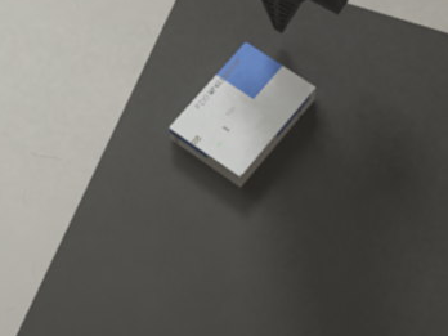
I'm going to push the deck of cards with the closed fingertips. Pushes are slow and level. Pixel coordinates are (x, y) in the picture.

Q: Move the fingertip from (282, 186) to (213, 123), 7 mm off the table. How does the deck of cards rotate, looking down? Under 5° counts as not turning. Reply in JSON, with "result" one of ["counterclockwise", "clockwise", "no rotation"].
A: {"result": "clockwise"}
